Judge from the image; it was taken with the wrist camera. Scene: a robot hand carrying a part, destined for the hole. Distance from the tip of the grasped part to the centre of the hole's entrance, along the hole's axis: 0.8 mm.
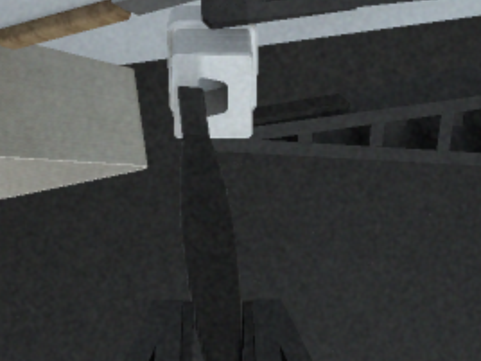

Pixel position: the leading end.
(191, 100)

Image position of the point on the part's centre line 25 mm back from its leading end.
(201, 183)

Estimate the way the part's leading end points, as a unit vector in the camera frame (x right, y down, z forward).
[-0.09, -0.65, 0.75]

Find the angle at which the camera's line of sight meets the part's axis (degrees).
36.0

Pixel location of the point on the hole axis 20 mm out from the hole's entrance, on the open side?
(212, 145)

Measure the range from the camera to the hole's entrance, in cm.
17.7 cm

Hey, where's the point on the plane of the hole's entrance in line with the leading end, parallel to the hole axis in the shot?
(191, 98)

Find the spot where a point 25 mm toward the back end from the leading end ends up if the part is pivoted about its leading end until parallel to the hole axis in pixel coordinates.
(188, 162)

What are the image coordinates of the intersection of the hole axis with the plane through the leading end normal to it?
(212, 99)

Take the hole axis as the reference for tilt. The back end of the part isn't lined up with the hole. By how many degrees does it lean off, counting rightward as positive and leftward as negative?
+5.4°

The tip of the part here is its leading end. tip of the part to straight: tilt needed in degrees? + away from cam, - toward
+10.2°

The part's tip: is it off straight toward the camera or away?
Toward, by 10.2°.

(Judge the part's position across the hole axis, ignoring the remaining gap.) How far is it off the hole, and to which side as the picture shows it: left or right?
4.2 mm to the left

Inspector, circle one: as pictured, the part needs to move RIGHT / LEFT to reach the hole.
Right

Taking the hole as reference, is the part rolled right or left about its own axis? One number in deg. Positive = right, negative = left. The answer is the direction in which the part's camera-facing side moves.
-4.2
